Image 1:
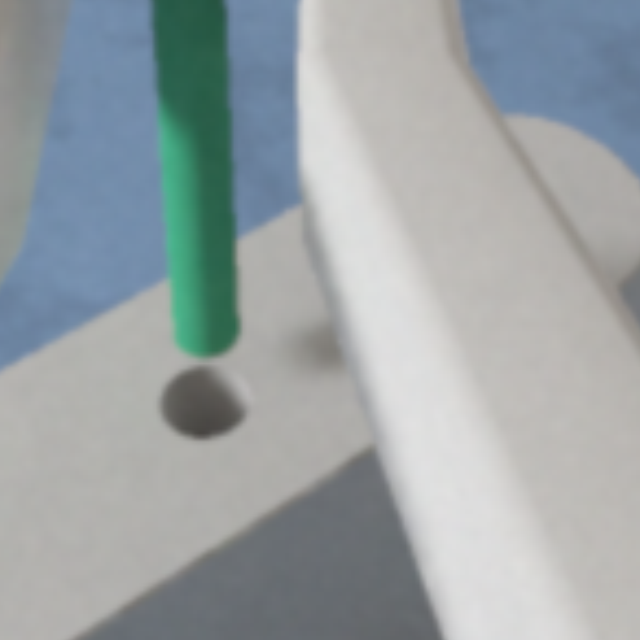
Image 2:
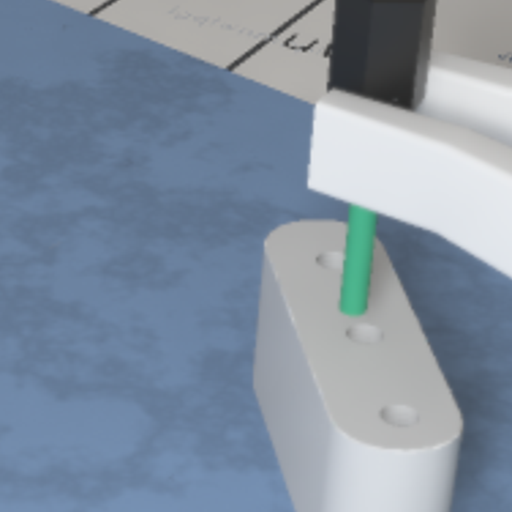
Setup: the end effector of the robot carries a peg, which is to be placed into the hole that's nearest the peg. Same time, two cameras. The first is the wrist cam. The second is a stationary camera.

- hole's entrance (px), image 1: [205, 401]
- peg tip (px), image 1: [206, 332]
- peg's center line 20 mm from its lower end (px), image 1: [196, 138]
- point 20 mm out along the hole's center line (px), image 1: [193, 213]
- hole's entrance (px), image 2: [365, 334]
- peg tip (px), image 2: [352, 309]
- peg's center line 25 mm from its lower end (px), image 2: [366, 185]
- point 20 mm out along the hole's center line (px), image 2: [376, 237]
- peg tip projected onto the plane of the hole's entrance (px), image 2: [350, 329]
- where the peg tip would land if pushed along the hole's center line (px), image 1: [209, 370]
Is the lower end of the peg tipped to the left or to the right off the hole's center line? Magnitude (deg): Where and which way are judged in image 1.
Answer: 0 degrees
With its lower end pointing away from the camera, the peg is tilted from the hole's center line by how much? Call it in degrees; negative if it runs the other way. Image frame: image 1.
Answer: 0
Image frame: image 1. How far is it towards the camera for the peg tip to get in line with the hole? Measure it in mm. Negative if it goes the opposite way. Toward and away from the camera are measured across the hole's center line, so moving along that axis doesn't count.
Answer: 2.9
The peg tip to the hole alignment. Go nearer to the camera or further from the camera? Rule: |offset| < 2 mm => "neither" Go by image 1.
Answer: nearer
